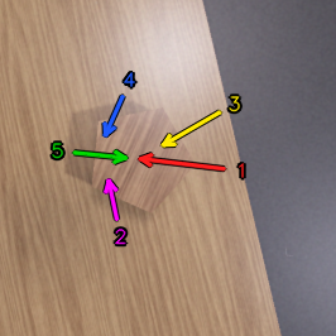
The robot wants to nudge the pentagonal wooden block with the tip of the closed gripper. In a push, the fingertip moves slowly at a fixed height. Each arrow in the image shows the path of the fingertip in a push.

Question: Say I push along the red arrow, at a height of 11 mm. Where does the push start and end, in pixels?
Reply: From [223, 168] to [140, 158]

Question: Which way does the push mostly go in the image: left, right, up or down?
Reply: left

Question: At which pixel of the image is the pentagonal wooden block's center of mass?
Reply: [139, 159]

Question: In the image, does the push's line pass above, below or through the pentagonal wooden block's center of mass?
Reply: Through it

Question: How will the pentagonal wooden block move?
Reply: It slides along with almost no turn.
